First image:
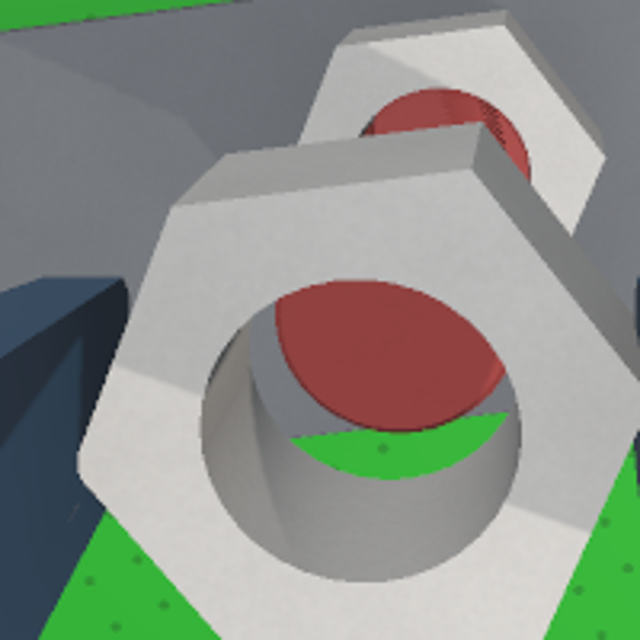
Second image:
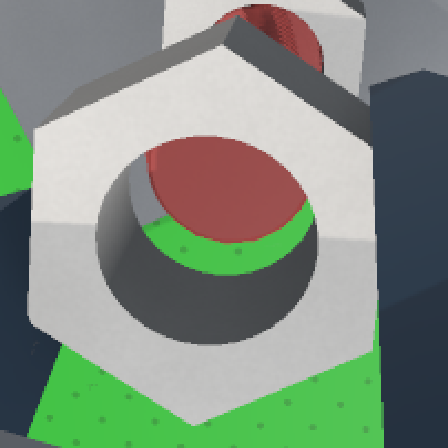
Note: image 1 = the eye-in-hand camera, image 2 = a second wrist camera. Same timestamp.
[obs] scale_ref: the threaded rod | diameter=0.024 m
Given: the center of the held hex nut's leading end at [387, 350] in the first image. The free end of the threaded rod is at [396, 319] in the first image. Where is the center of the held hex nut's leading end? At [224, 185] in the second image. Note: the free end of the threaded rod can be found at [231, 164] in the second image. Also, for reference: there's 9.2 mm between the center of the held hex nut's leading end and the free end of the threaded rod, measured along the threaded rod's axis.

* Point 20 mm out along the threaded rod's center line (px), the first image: [374, 391]
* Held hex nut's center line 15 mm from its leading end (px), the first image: [368, 409]
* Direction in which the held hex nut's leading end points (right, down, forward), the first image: [0.00, -0.22, 0.98]
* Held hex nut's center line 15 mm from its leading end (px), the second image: [212, 225]
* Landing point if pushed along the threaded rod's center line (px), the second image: [231, 164]
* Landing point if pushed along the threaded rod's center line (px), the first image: [396, 319]
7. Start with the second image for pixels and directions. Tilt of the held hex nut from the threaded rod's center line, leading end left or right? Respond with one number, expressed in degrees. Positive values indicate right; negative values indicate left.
0
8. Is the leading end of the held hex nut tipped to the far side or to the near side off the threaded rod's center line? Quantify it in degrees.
0°
